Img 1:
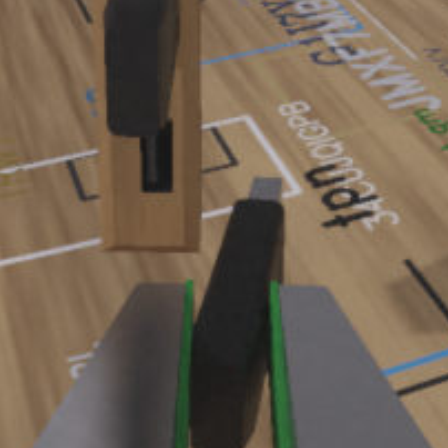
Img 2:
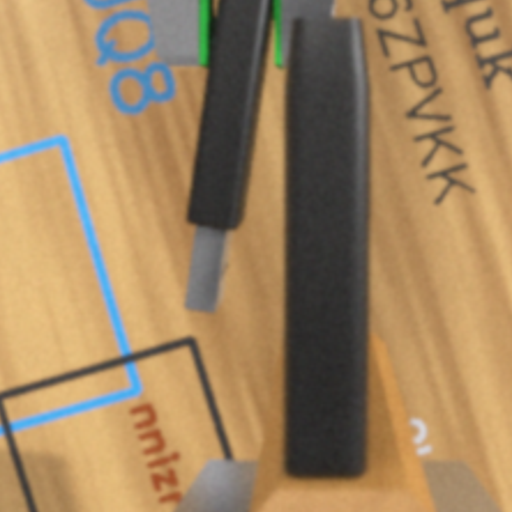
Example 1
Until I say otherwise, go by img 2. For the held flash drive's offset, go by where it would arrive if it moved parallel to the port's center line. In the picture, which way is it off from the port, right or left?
left

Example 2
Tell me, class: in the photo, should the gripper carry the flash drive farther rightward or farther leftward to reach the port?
It should carry it farther rightward.

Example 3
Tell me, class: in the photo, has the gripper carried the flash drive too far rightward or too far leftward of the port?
It has carried it too far leftward.

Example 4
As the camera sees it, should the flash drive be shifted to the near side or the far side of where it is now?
the near side

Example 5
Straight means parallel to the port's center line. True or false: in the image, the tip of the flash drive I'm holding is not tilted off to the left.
False

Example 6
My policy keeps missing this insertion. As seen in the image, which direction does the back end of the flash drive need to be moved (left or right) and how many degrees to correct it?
Left, 8 degrees

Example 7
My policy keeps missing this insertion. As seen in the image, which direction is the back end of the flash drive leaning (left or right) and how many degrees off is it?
Right, 8 degrees
